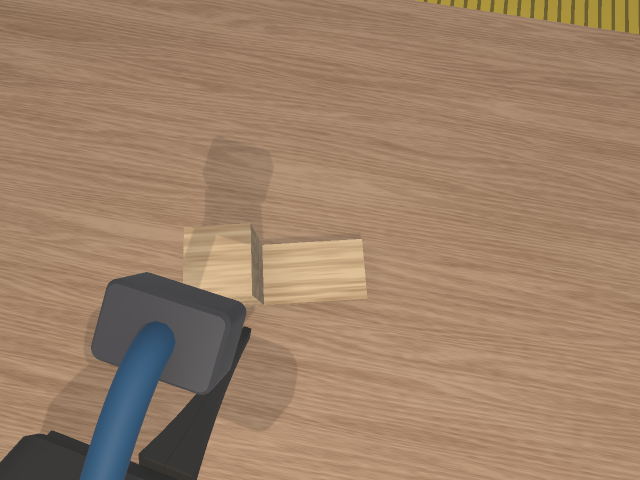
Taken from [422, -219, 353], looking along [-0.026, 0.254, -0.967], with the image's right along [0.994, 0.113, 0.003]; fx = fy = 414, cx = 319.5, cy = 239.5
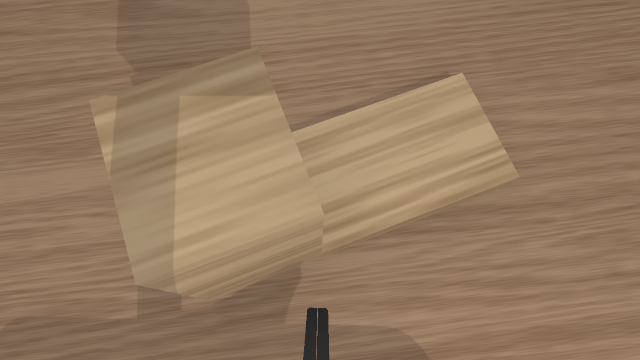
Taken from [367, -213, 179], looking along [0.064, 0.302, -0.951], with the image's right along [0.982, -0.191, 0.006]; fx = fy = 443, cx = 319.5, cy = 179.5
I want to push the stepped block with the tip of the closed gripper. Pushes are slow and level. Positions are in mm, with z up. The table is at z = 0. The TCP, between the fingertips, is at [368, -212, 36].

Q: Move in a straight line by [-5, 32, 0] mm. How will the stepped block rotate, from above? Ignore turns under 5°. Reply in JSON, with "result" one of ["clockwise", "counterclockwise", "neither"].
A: {"result": "neither"}

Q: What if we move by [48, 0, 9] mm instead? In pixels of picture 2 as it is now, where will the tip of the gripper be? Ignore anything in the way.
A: [474, 284]

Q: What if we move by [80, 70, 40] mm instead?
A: [546, 2]
